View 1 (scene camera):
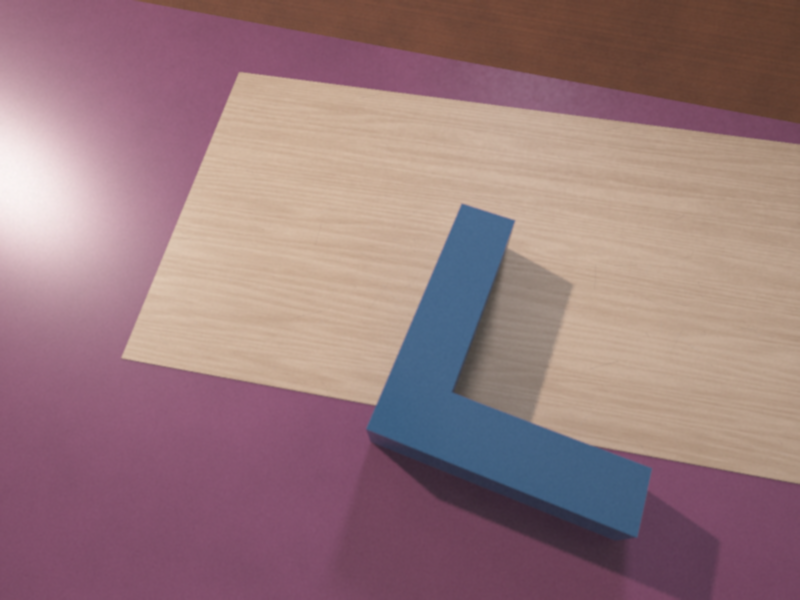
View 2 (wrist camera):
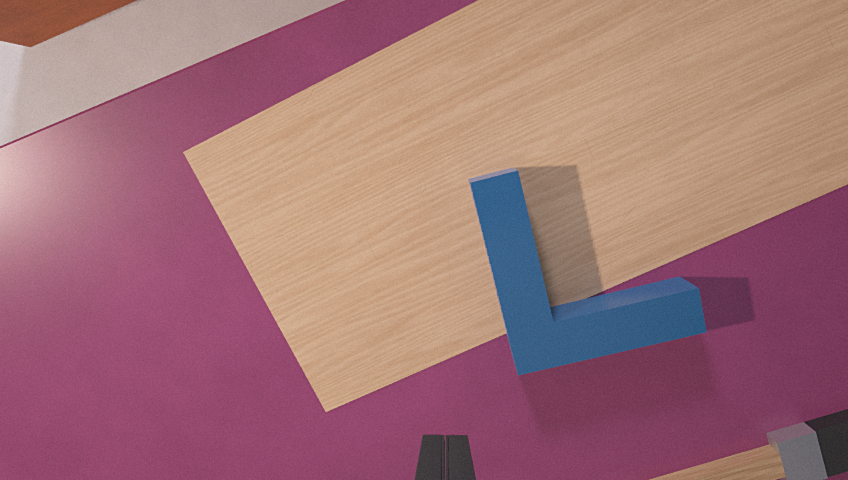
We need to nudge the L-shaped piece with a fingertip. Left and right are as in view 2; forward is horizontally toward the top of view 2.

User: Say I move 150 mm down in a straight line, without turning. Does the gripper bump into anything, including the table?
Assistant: No.
